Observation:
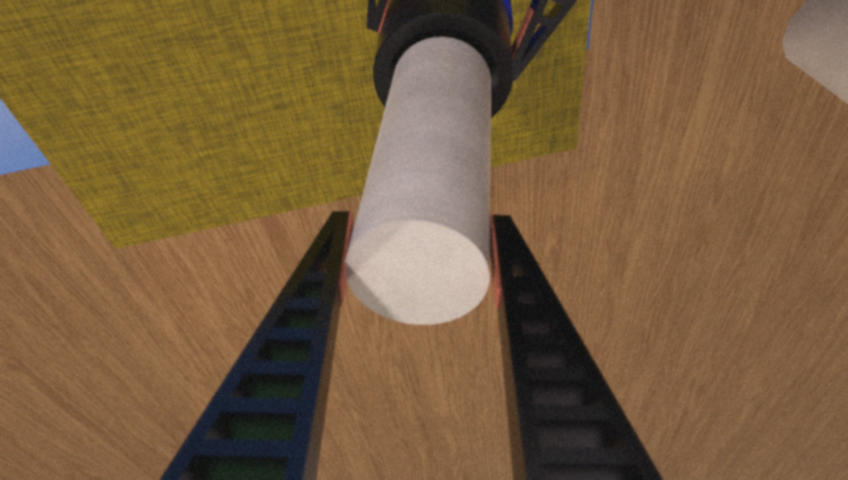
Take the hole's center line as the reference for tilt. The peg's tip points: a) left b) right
b

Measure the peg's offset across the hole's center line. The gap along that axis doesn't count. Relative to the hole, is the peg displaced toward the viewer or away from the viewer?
Toward the viewer

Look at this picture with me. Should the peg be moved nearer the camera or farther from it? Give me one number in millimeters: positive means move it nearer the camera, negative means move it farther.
-3 mm

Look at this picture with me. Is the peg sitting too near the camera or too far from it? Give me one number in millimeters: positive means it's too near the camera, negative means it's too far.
+3 mm

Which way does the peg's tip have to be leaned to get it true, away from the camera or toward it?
Toward

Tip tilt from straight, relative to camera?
6° away from the camera.

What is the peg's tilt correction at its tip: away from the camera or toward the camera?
The tip needs 6° toward the camera.
